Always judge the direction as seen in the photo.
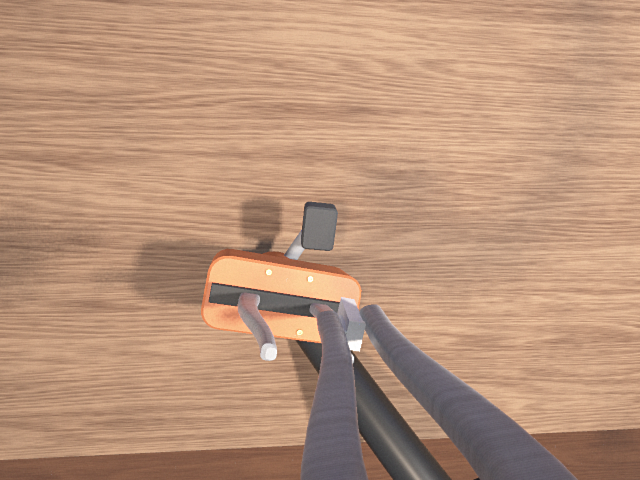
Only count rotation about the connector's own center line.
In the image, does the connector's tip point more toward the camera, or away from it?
away
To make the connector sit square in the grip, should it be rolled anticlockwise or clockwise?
anticlockwise
